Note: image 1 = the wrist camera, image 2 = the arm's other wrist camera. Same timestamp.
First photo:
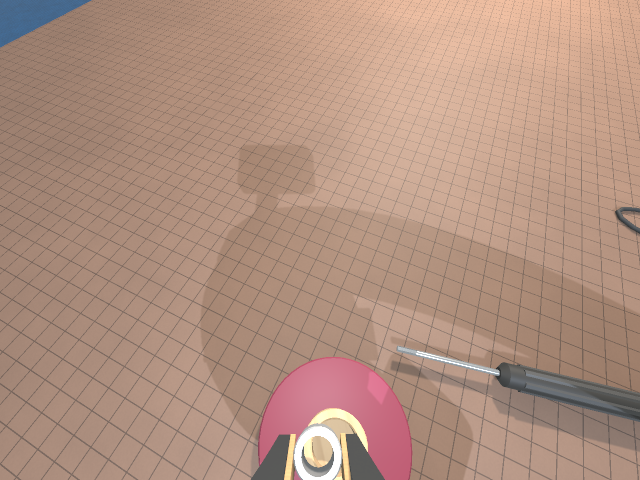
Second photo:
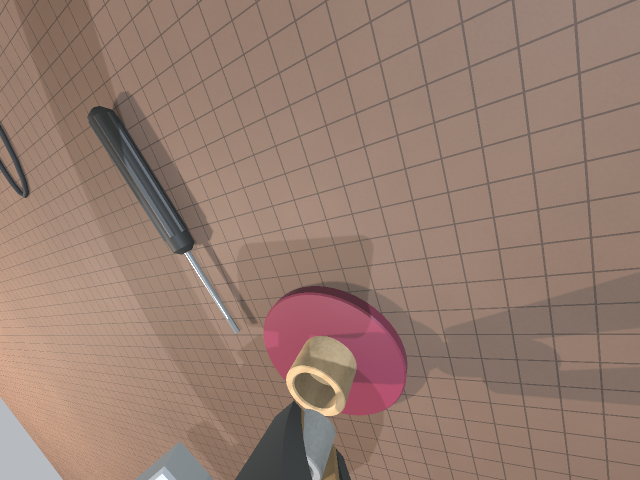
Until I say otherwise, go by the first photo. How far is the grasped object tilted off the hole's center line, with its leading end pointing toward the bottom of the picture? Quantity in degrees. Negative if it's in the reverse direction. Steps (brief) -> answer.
Leading end at (318, 448)
10 mm back along its center line: (317, 453)
If it were straight, that would be at (317, 453)
The difference has a component of 0.0 px toward the top of the picture
At about 3.61 px/mm, that's 0.0 / 3.61 = 0.0 mm
Its tail end leans asin(0.0 / 10) = 0° that way
=> 0
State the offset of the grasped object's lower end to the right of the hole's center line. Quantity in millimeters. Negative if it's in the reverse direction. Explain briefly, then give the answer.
Leading end at (318, 448), hole at (335, 447)
Gap along the axis ≈ 8.9 mm
Pushed straight in, it lands at (318, 445)
Its miss has a component of 16.8 px to the left
Scale that way ≈ 2.48 px/mm
Offset = 16.8 / 2.48 = 6.8 mm
=> -6.8
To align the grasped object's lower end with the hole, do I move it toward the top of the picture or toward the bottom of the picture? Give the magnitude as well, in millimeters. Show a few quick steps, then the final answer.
Leading end at (318, 448), hole at (335, 447)
Gap along the axis ≈ 8.9 mm
Pushed straight in, it lands at (318, 445)
Its miss has a component of 1.7 px toward the top of the picture
Scale that way ≈ 3.06 px/mm
Offset = 1.7 / 3.06 = 0.6 mm
=> 0.6 mm down
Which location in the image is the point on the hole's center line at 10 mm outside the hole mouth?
(336, 451)
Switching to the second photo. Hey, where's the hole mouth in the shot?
(314, 392)
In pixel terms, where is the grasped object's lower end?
(315, 424)
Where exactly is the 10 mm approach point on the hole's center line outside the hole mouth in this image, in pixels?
(304, 414)
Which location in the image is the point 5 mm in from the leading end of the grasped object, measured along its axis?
(310, 437)
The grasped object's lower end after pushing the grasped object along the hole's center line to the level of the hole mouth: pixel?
(323, 404)
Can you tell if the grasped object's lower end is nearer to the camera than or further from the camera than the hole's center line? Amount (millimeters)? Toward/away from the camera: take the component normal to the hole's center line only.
3.9 mm further
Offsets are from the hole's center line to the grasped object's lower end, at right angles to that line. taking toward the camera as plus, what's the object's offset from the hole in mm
-3.9 mm
